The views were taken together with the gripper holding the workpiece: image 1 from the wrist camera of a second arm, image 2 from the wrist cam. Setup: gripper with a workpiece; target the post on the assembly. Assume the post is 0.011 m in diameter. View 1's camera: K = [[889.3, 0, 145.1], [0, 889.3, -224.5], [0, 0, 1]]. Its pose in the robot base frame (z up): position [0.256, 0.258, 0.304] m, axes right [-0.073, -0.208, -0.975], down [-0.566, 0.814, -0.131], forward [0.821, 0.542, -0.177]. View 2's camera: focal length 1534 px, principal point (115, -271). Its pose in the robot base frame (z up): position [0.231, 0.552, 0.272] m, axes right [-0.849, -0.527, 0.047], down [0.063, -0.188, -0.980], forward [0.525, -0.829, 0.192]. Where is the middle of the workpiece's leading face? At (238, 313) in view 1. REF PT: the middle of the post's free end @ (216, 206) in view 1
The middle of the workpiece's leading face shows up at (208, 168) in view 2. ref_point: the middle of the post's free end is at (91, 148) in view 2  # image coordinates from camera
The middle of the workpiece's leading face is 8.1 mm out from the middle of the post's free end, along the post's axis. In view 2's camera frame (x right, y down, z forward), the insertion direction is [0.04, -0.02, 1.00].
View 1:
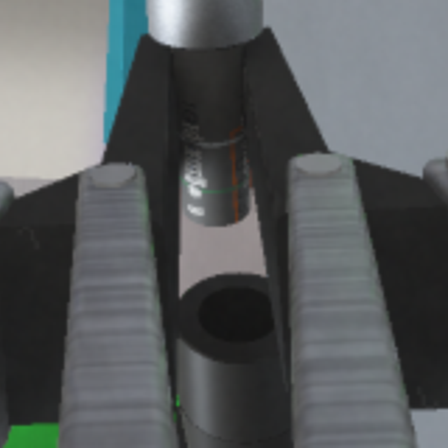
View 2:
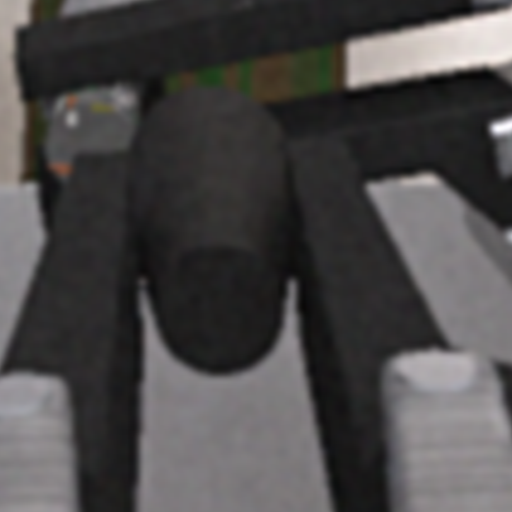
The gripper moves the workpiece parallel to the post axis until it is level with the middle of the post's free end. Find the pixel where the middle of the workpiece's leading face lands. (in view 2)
(207, 147)
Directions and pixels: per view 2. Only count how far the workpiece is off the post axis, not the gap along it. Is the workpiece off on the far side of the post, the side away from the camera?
No
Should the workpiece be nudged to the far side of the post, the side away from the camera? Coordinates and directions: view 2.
Yes
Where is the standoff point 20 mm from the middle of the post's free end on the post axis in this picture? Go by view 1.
(223, 322)
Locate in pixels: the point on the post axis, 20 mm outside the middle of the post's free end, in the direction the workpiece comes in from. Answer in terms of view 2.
(81, 201)
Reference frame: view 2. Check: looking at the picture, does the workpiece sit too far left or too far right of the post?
Too far right
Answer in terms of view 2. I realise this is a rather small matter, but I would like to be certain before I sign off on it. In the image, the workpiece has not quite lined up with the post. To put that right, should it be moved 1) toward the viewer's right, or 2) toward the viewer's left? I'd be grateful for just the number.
2
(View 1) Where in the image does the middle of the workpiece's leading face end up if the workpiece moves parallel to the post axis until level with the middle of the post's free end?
(235, 261)
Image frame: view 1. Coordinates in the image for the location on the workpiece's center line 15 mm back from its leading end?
(243, 408)
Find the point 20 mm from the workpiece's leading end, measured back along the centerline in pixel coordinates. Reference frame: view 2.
(213, 226)
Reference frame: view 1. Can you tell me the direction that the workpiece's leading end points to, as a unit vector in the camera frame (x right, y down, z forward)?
[-0.06, -0.99, -0.09]
